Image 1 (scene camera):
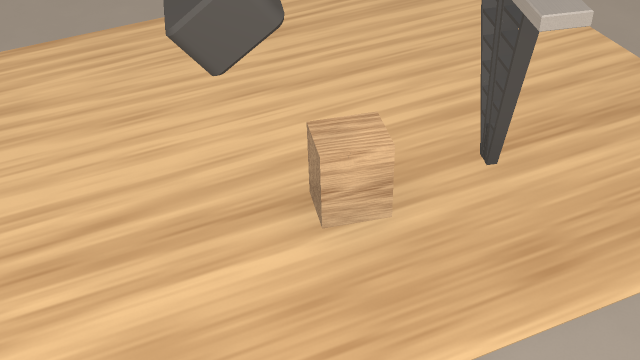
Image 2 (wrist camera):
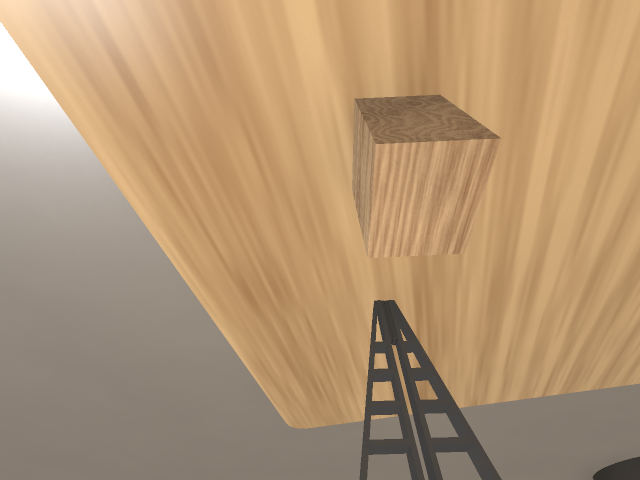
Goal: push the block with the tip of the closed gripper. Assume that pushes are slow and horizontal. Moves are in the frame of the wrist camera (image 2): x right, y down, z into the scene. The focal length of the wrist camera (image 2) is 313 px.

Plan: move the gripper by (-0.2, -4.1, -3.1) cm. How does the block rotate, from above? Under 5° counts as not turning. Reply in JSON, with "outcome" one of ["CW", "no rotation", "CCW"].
{"outcome": "no rotation"}

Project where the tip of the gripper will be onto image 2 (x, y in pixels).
(396, 198)

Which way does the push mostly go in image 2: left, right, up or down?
up

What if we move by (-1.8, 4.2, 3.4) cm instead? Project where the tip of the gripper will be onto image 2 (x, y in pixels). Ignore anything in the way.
(336, 370)

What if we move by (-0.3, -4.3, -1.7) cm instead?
(384, 198)

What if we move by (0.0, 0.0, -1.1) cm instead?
(389, 309)

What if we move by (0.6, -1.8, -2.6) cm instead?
(416, 266)

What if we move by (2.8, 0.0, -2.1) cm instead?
(473, 316)

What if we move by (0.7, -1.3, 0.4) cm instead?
(397, 272)
